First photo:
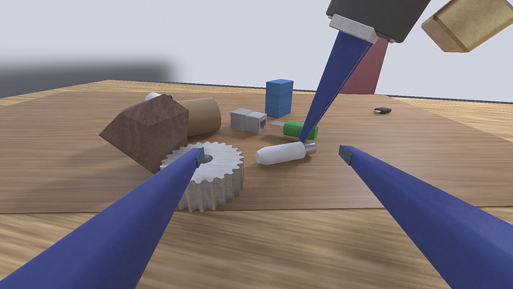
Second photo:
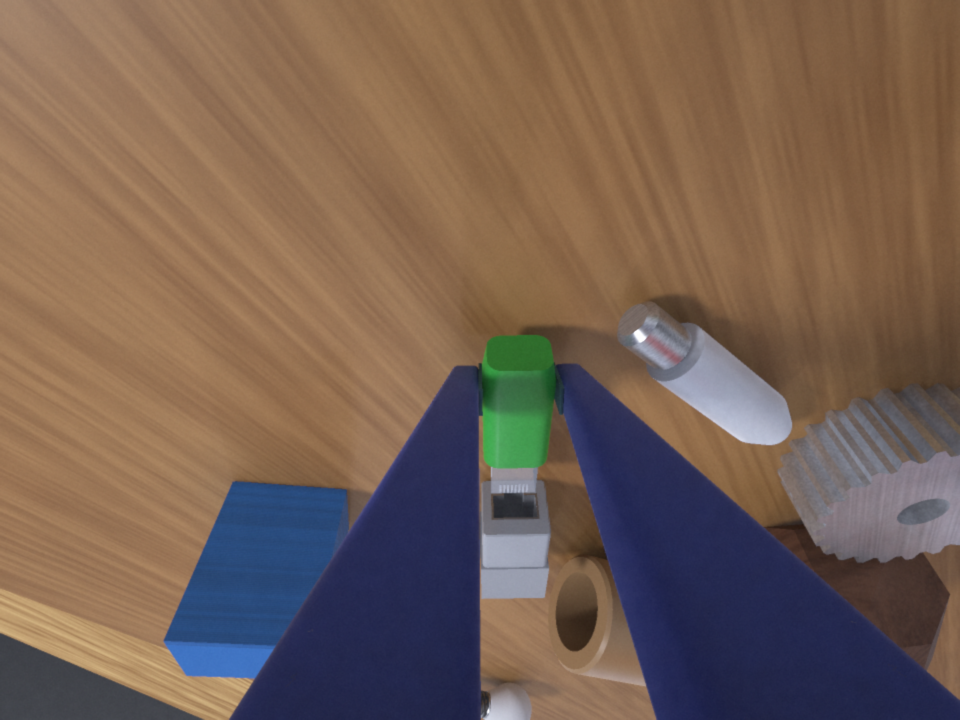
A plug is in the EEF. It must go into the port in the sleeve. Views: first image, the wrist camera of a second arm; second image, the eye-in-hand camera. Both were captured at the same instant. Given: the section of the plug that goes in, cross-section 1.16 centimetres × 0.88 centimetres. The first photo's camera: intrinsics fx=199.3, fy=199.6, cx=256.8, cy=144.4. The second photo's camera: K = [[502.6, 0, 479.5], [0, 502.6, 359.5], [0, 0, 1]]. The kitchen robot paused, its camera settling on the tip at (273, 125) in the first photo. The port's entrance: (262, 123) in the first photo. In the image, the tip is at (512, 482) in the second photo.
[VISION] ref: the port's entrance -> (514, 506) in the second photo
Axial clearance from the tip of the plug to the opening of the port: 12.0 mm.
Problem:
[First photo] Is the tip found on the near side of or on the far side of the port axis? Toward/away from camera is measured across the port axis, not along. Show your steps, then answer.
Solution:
The first photo: tip at (273, 125), port at (262, 123)
The second photo: tip at (512, 482), port at (514, 506)
Let g be the gap along the axis, d the offset away from the first photo's camera, and s the offset downward in the first photo
s ≈ -0.9 mm
In the first photo it looks 11.2 mm out along the axis: 0.9 g + 0.43 d = 11.2
In the second photo it looks -0.9 mm across the axis (right is positive): -0.96 d + 0.28 s = -0.9
Solving: g = 12.1 mm, d = 0.7 mm
So: Far side
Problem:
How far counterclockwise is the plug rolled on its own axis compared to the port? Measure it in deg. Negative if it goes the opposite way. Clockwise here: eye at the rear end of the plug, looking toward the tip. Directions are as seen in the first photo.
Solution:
0
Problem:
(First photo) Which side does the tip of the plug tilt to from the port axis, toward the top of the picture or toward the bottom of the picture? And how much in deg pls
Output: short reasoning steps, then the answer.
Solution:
Tip at (273, 125)
30 mm back along its center line: (299, 130)
If it were straight, that would be at (299, 130)
The difference has a component of 0.6 px toward the top of the picture
At about 0.98 px/mm, that's 0.6 / 0.98 = 0.6 mm
Its rear end leans asin(0.6 / 30) = 1° that way, so its tip points toward the bottom of the picture
So: 1° down
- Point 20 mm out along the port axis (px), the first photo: (279, 127)
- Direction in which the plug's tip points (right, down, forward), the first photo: [-0.87, -0.21, 0.44]
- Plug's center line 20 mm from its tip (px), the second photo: (515, 435)
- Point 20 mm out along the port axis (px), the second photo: (517, 462)
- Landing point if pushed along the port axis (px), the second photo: (511, 508)
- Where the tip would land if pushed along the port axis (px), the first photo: (263, 123)
